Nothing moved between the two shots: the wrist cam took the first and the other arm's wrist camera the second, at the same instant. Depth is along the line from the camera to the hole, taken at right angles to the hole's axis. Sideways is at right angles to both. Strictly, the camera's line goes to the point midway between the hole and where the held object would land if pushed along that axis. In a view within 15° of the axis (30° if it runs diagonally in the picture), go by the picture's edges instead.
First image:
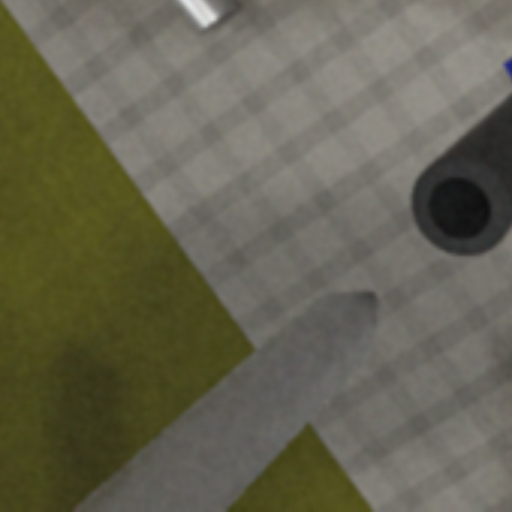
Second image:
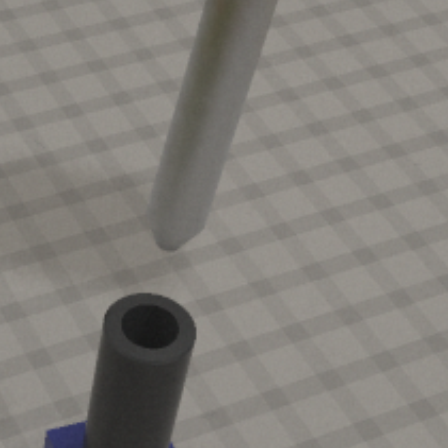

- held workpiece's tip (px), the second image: (167, 243)
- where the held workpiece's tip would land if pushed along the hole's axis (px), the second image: (150, 326)
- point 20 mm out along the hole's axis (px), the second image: (168, 240)
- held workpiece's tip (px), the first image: (365, 305)
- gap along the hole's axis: 19.4 mm
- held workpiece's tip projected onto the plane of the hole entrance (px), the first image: (459, 208)
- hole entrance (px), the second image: (150, 326)

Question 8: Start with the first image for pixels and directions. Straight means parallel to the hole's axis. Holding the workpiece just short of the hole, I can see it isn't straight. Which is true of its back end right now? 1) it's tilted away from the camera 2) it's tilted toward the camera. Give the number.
2

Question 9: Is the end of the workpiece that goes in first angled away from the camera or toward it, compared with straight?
away
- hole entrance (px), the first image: (459, 208)
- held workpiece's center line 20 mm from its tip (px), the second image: (199, 138)
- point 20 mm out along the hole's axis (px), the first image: (362, 307)

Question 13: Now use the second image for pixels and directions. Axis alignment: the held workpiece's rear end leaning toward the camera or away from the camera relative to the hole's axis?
away

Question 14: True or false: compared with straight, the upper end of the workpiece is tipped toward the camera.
False
